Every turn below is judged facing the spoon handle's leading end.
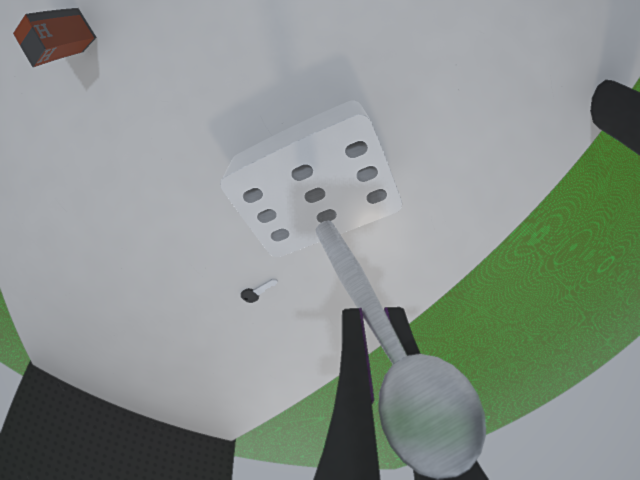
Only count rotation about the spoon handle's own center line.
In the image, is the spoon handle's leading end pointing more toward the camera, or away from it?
Away
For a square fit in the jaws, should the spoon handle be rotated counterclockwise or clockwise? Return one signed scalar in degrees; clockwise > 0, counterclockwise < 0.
-31
